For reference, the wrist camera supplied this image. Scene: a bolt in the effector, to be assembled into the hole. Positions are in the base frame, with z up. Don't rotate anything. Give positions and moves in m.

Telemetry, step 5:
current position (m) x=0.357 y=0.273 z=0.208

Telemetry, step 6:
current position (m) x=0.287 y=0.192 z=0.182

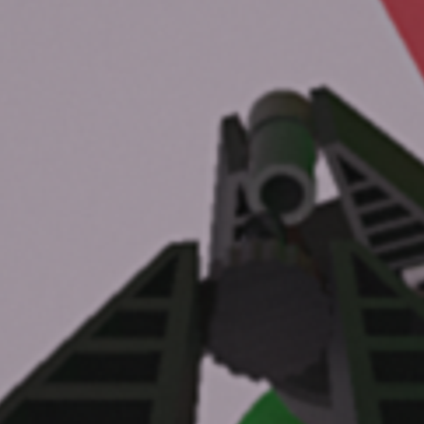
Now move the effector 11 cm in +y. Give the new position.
x=0.287 y=0.302 z=0.182
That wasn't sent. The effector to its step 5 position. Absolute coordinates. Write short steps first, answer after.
Now at x=0.287 y=0.192 z=0.182
Move by x=0.070 y=0.081 z=0.026
x: 0.287 + 0.070 = 0.357
y: 0.192 + 0.081 = 0.273
z: 0.182 + 0.026 = 0.208
Final answer: x=0.357 y=0.273 z=0.208
